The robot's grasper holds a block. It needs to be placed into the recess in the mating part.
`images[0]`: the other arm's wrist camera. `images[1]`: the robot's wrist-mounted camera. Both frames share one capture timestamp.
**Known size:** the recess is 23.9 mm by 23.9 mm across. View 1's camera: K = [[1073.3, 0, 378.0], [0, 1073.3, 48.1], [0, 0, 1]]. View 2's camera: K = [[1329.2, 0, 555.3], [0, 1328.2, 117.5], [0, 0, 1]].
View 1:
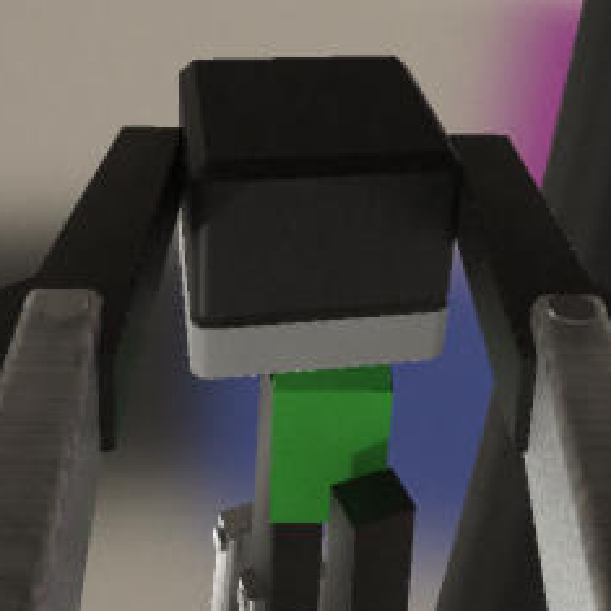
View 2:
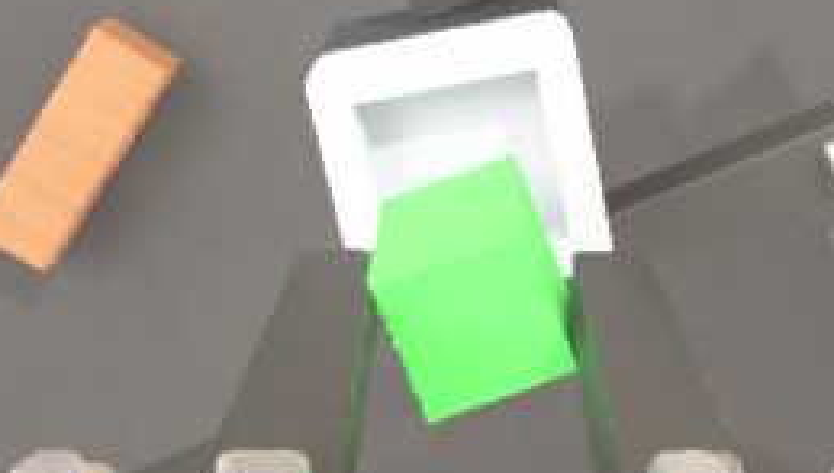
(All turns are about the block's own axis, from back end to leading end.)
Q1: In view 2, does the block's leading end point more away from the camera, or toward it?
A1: Away
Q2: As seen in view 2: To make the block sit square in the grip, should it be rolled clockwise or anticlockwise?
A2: Clockwise
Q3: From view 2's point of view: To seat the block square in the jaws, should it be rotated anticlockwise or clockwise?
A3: Clockwise
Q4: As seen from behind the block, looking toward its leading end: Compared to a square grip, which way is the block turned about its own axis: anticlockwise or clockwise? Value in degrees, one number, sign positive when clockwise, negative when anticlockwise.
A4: -22
